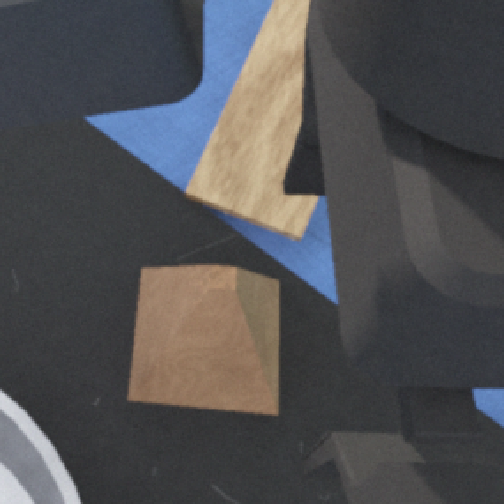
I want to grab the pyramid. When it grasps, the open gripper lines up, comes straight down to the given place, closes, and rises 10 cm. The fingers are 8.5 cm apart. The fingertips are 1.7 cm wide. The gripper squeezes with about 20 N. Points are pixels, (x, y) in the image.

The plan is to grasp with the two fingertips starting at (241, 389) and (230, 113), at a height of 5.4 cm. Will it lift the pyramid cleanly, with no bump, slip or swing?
No.
